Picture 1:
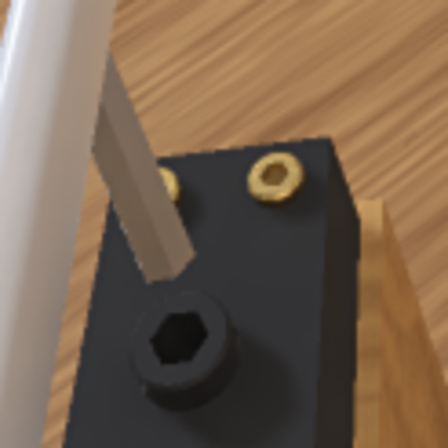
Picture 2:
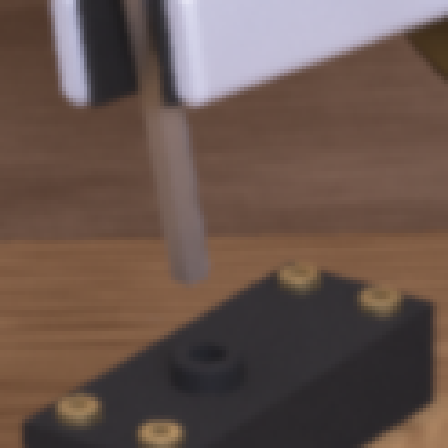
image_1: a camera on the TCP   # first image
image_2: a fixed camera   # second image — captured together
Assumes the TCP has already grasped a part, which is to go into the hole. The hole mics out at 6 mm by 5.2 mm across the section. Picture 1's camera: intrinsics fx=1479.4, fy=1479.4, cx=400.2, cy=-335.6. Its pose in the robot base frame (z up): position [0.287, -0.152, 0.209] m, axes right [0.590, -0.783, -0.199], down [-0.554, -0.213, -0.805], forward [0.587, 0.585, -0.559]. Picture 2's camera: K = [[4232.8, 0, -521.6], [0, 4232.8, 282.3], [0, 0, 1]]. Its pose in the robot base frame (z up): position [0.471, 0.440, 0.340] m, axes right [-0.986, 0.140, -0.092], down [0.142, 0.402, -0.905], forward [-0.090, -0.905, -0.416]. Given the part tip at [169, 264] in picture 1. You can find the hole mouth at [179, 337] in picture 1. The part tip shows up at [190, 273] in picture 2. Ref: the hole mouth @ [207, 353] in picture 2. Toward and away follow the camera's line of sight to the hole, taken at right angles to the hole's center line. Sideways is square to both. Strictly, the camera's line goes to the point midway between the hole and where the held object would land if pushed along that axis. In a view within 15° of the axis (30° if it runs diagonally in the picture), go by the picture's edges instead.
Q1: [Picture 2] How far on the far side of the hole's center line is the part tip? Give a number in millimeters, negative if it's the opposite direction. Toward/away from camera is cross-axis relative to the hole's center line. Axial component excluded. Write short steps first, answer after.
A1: Picture 2: lower end at [190, 273], hole at [207, 353]
Picture 1: lower end at [169, 264], hole at [179, 337]
Let g be the gap along the axis, d the offset away from picture 2's camera, and s the offset to the right in picture 2
s ≈ -2.0 mm
In picture 2 it looks 11.0 mm out along the axis: 0.9 g + 0.44 d = 11.0
In picture 1 it looks 5.9 mm out along the axis: 0.59 g - 0.8 d - 0.08 s = 5.9
Solving: g = 11.6 mm, d = 1.4 mm
Final answer: 1.4
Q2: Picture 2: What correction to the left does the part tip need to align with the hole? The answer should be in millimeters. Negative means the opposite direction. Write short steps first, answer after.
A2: Lower end at [190, 273], hole at [207, 353]
Gap along the axis ≈ 11.5 mm
Pushed straight in, it lands at [192, 349]
Its miss has a component of 14.7 px to the left
Scale that way ≈ 7.4 px/mm
Offset = 14.7 / 7.4 = 2.0 mm
Final answer: -2.0
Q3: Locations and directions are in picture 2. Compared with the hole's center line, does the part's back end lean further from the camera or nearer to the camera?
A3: Nearer
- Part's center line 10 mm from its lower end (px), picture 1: [130, 173]
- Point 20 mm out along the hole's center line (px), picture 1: [115, 213]
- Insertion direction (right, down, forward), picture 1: [0.20, 0.80, 0.56]
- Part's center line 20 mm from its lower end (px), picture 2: [173, 167]
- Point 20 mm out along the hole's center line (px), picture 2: [204, 220]
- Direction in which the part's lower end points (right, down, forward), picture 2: [0.23, 0.70, 0.68]
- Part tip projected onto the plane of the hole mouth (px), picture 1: [203, 334]
